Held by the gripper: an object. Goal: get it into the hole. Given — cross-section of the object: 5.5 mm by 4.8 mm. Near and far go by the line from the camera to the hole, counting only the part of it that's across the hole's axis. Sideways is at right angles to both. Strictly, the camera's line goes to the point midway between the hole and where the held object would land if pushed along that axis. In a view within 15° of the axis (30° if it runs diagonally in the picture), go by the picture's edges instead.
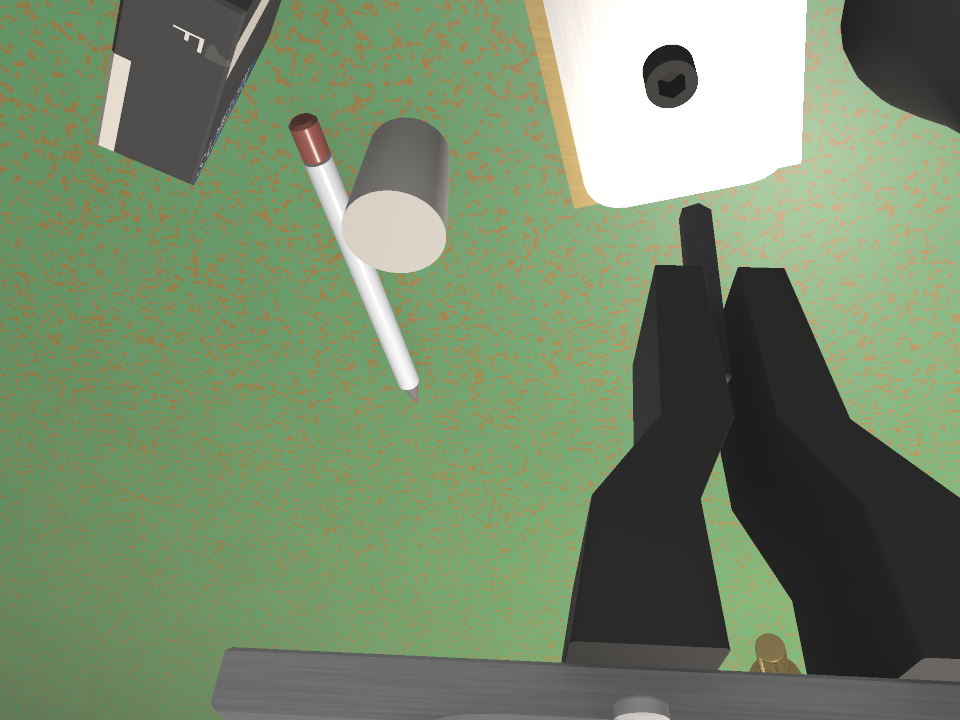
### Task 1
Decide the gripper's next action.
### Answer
Tilt the object's back end 5° to the right and 8° toward the viewer, pivoting on its tip. Roll it 16° anticlockwise, as seen from its back end. Move the object 1 mm to the right and 1 mm toward the viewer. Then guide it straight in.
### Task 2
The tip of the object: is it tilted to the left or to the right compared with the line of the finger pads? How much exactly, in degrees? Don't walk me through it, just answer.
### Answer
2° right
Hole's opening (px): [671, 85]
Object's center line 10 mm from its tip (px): [699, 258]
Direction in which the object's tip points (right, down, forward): [0.07, -0.84, 0.53]
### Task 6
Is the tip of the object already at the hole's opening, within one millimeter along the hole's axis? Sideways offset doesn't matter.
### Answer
No
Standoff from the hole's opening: 40 mm
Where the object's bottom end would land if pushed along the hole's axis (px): [666, 89]
